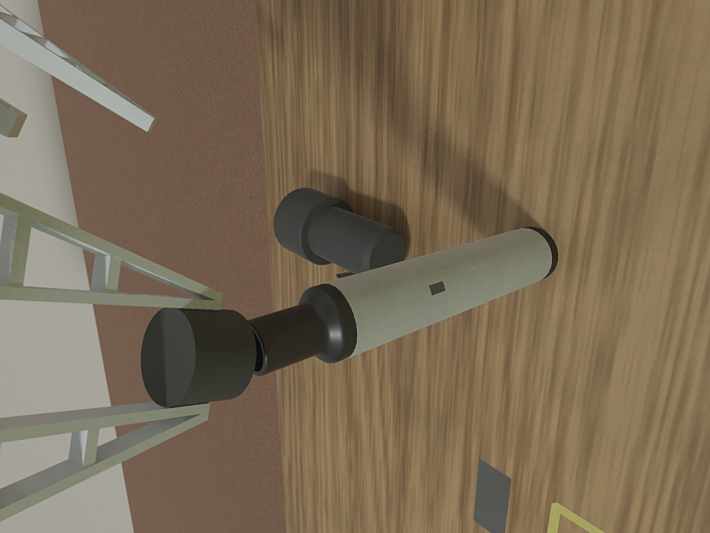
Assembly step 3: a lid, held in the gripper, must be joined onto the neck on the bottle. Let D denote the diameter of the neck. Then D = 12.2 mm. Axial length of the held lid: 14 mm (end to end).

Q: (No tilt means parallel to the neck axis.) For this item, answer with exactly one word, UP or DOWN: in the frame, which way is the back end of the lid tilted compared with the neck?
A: UP

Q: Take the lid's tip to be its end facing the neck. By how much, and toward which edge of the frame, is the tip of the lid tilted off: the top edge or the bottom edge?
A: 13° toward the bottom edge

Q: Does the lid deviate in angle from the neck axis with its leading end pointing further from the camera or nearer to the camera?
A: further

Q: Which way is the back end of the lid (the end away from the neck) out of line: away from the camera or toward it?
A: Toward it

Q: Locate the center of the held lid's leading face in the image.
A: (228, 354)

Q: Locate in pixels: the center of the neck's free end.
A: (251, 349)

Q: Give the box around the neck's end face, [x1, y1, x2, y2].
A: [237, 321, 265, 376]

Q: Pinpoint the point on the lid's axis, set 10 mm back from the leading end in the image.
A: (185, 355)

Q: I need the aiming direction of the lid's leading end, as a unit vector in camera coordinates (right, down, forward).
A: [0.62, 0.11, 0.78]

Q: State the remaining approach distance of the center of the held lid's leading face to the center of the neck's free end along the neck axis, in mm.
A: 5.1 mm

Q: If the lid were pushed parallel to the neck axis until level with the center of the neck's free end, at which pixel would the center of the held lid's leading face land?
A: (250, 346)

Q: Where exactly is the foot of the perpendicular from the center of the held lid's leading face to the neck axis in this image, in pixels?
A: (229, 356)
